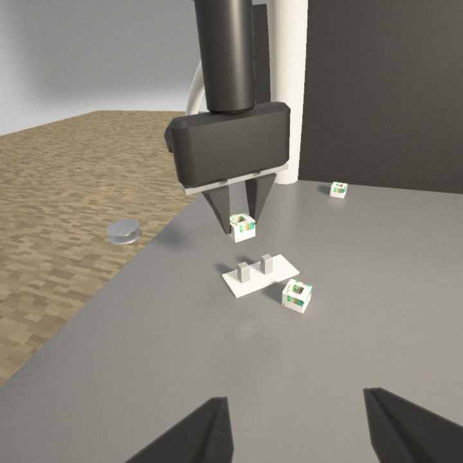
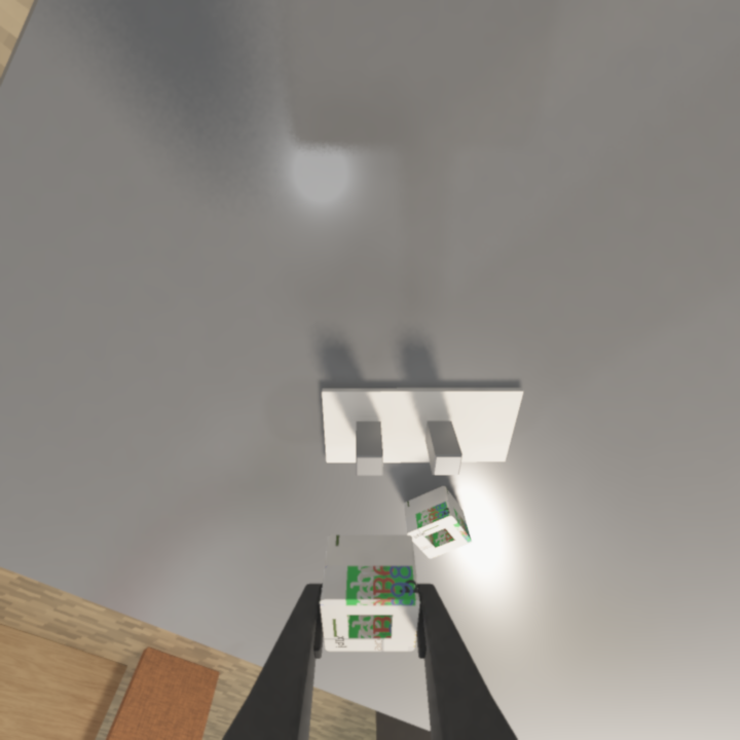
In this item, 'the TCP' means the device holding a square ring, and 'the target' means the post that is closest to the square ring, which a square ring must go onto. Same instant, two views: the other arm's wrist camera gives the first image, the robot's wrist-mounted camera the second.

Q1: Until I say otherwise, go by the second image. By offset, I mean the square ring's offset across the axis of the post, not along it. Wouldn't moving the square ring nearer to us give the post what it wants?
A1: No
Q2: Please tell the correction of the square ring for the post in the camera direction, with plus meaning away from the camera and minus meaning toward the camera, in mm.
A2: +3 mm
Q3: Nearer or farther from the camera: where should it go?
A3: farther
